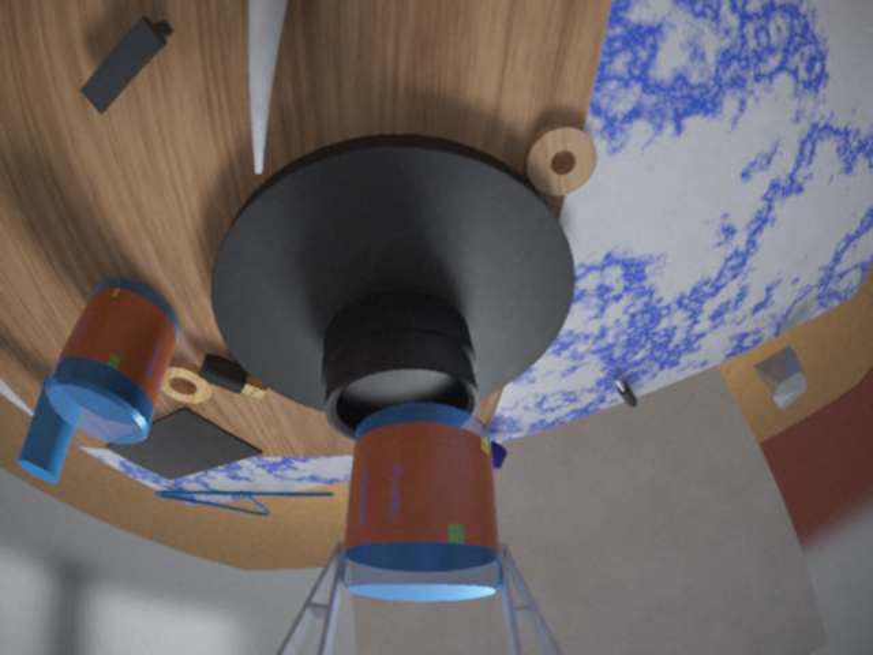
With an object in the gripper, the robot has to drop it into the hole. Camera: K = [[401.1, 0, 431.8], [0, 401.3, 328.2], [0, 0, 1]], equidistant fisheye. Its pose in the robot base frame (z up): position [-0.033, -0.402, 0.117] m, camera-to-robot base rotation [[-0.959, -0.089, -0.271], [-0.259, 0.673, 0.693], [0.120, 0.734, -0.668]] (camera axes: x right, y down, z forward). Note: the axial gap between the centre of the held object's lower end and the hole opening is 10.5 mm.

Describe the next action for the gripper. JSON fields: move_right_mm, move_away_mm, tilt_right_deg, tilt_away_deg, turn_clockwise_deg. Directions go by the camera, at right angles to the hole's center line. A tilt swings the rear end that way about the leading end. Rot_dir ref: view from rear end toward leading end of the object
{"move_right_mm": -6.2, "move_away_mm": 0.1, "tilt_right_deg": 7, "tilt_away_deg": 2, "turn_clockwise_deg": 0}

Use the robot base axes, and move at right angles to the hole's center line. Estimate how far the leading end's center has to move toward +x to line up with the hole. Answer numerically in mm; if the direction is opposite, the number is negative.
6

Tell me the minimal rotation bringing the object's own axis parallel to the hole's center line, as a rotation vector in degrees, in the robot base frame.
[0, -7, 0]

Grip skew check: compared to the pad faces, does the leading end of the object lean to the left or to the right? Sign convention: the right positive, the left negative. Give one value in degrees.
0

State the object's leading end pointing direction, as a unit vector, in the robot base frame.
[-0.12, 0.01, -0.99]
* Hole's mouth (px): [403, 413]
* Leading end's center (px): [422, 436]
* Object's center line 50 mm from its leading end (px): [421, 577]
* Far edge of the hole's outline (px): [407, 442]
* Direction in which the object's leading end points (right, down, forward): [0.00, -0.71, 0.70]
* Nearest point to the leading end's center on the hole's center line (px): [405, 438]
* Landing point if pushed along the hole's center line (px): [419, 411]
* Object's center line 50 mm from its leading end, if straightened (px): [441, 577]
